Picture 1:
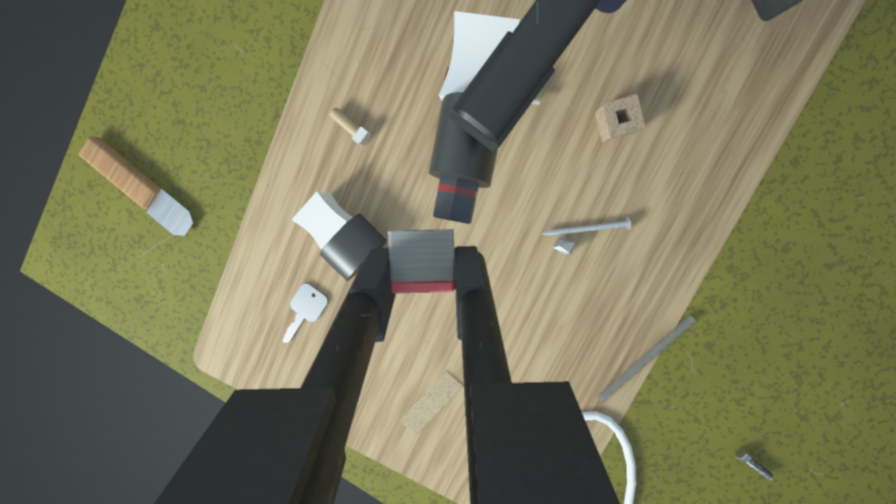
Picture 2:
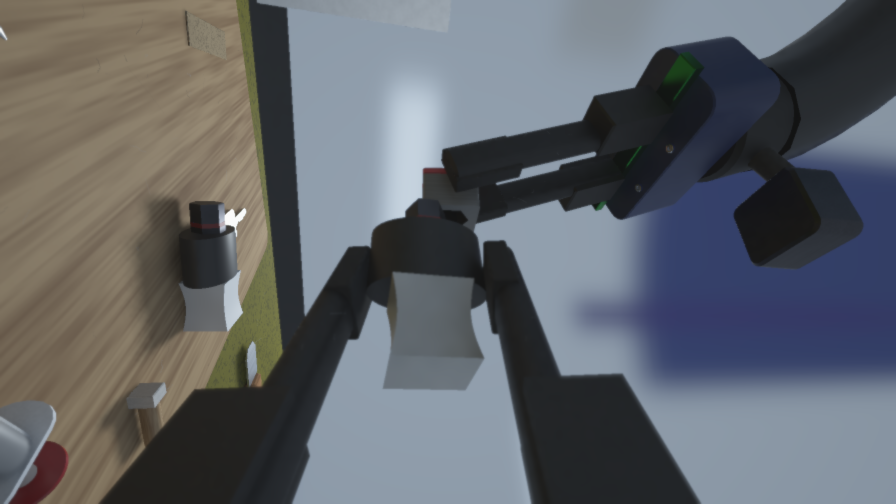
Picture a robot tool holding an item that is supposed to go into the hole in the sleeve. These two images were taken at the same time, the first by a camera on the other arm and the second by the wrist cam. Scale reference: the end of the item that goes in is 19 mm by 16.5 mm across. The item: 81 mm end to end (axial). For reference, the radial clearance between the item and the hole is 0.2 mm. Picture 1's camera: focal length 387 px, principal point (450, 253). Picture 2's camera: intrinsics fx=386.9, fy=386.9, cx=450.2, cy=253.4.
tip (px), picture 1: (452, 220)
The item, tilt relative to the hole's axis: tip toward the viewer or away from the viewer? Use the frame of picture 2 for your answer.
away
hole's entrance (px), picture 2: (449, 219)
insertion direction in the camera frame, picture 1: [0.03, 1.00, 0.08]
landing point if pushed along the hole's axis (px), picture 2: (425, 205)
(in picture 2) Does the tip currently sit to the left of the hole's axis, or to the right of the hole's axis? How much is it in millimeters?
11.8 mm left
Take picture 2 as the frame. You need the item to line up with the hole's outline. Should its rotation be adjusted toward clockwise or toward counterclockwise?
It should be adjusted toward counterclockwise.
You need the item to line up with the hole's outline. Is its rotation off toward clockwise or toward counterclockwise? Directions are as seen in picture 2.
It's off toward clockwise.
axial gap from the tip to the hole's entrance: 3.7 mm
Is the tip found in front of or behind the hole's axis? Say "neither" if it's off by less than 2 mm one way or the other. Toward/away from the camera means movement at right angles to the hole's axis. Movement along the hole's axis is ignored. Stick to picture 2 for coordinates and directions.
in front
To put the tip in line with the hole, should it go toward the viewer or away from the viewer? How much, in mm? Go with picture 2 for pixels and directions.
12.9 mm away
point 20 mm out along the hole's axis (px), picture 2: (450, 254)
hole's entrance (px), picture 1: (423, 230)
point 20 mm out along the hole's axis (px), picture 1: (421, 181)
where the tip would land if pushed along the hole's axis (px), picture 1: (452, 229)
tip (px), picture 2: (425, 211)
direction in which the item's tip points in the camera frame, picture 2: [-0.07, -0.75, 0.66]
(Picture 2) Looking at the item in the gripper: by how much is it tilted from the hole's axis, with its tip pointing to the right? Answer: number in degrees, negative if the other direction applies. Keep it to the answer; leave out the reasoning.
-2
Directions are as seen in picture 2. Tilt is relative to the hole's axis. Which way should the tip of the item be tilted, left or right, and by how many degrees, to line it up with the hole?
Right, 2 degrees
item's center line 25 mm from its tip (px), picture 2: (426, 250)
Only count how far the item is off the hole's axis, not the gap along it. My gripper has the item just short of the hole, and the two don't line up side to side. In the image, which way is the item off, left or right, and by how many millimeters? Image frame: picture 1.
Right, 12.6 mm
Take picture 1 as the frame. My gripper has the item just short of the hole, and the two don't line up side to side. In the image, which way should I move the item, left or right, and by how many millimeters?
Left, 12.6 mm
